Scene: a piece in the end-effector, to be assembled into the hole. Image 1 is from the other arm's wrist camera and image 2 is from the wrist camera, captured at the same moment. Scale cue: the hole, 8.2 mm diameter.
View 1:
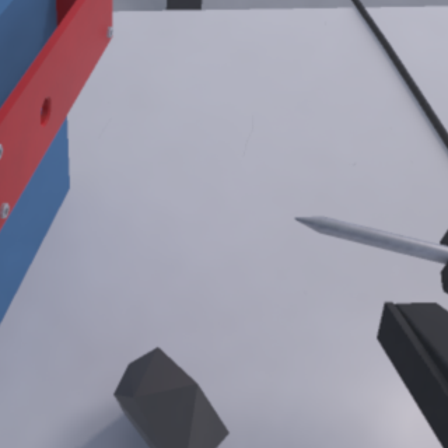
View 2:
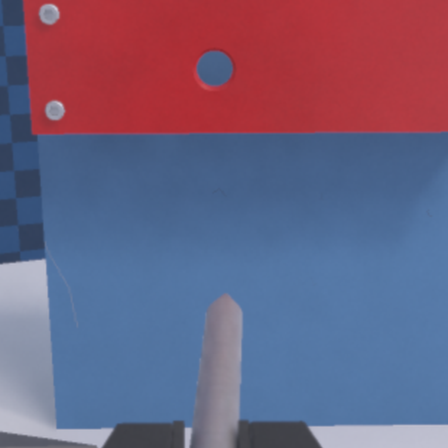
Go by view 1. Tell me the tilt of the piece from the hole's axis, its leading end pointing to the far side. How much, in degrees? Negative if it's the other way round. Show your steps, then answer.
If it were straight, the piece would be seen about 92° from end-on
It's seen about 90° from end-on
Its rear end leans 92 - 90 = 2° to the near side, so its leading end points to the far side
So: 2
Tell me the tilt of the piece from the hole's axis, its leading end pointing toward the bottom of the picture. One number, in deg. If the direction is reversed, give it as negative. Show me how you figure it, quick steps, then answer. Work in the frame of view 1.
Leading end at (294, 218)
30 mm back along its center line: (400, 244)
If it were straight, that would be at (400, 240)
The difference has a component of 3.8 px toward the bottom of the picture
At about 3.45 px/mm, that's 3.8 / 3.45 = 1.1 mm
Its rear end leans asin(1.1 / 30) = 2° that way, so its leading end points toward the top of the picture
So: -2
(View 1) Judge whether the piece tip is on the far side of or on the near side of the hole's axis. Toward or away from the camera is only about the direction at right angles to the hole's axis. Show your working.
Leading end at (294, 218), hole at (45, 111)
Gap along the axis ≈ 78.4 mm
Pushed straight in, it lands at (50, 167)
Its miss has a component of 15.2 px to the far side
Scale that way ≈ 0.95 px/mm
Offset = 15.2 / 0.95 = 16.0 mm
So: far side
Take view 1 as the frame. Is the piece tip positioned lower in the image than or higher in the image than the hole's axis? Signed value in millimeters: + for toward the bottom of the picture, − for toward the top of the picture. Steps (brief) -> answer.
Leading end at (294, 218), hole at (45, 111)
Gap along the axis ≈ 78.4 mm
Pushed straight in, it lands at (50, 167)
Its miss has a component of 54.0 px toward the bottom of the picture
Scale that way ≈ 3.15 px/mm
Offset = 54.0 / 3.15 = 17.1 mm
So: 17.1
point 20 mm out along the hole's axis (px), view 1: (108, 123)
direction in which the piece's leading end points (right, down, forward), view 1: [-0.93, -0.23, 0.29]
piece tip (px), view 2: (225, 295)
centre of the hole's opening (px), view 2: (214, 69)
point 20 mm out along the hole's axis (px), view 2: (215, 83)
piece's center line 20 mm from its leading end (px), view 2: (221, 351)
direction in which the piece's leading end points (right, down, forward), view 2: [0.03, -0.32, 0.95]
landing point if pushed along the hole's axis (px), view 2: (219, 171)
